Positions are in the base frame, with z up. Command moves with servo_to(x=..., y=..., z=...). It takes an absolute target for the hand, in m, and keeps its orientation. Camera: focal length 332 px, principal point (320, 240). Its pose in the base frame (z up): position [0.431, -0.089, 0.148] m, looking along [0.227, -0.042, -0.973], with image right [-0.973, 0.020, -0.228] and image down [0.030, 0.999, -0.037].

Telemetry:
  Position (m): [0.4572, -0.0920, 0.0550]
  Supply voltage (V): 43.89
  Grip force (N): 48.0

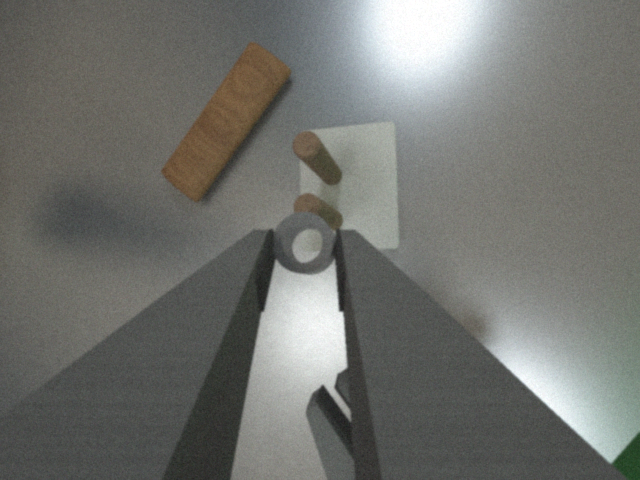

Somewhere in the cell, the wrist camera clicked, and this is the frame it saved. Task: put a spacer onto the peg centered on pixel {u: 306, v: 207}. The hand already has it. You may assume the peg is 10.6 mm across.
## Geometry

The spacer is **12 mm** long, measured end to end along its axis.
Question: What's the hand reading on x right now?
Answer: 0.4572

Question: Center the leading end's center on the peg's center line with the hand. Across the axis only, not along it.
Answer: servo_to(x=0.4624, y=-0.1069, z=0.0550)
